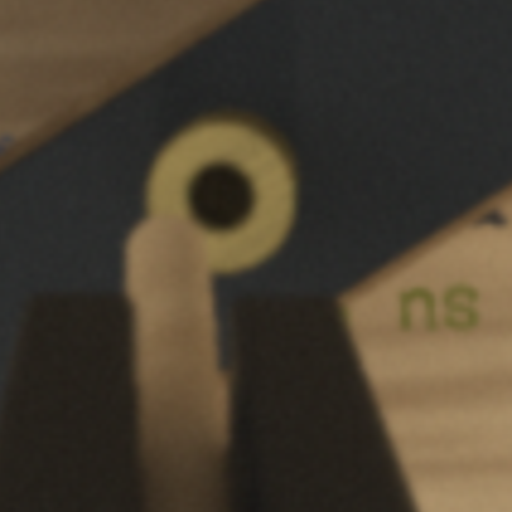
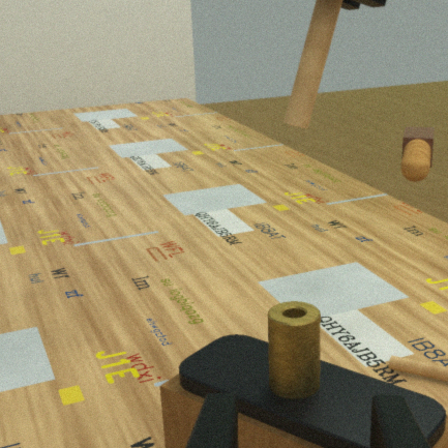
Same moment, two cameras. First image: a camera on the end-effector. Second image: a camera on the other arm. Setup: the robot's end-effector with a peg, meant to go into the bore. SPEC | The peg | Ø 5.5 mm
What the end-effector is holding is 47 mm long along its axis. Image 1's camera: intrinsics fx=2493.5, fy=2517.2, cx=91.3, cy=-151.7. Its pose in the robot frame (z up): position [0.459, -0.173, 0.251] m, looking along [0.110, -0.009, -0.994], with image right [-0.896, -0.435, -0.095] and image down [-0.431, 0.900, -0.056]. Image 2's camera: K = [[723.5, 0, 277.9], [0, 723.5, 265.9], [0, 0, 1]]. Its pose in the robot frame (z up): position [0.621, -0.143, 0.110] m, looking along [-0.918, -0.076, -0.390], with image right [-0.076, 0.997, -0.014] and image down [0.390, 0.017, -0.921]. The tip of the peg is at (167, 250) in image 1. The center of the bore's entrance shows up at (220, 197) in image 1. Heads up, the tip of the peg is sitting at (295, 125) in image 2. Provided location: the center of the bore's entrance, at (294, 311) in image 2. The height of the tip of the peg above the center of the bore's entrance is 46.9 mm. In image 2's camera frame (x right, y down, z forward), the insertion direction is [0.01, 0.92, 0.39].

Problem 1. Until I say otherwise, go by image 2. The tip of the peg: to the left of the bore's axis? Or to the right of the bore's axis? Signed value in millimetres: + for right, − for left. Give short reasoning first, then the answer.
Leading end at (295, 125), bore at (294, 311)
Gap along the axis ≈ 46.9 mm
Pushed straight in, it lands at (296, 314)
Its miss has a component of 2.3 px right
Scale that way ≈ 4.03 px/mm
Offset = 2.3 / 4.03 = 0.6 mm
Answer: 0.6
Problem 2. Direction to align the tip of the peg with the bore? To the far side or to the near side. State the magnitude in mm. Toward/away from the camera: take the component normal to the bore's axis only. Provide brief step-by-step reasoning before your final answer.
Leading end at (295, 125), bore at (294, 311)
Gap along the axis ≈ 46.9 mm
Pushed straight in, it lands at (296, 314)
Its miss has a component of 2.9 px to the near side
Scale that way ≈ 1.81 px/mm
Offset = 2.9 / 1.81 = 1.6 mm
Answer: 1.6 mm to the far side
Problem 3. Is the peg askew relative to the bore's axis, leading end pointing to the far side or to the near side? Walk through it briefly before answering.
If it were straight, the peg would be seen about 78° from end-on
It's seen about 90° from end-on
Its tail end leans 90 - 78 = 12° to the far side, so its leading end points to the near side
Answer: near side
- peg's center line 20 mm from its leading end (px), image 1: (175, 390)
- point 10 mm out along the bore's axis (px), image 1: (215, 206)
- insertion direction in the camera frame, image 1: [0.09, 0.06, 0.99]
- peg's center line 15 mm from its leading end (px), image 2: (313, 58)
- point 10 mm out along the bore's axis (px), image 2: (293, 275)
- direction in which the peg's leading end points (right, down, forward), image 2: [-0.26, 0.95, 0.18]
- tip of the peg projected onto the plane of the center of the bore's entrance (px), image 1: (201, 195)
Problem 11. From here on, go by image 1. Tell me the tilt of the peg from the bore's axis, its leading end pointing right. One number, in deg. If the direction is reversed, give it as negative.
-5
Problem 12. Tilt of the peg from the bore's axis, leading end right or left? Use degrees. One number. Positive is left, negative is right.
5
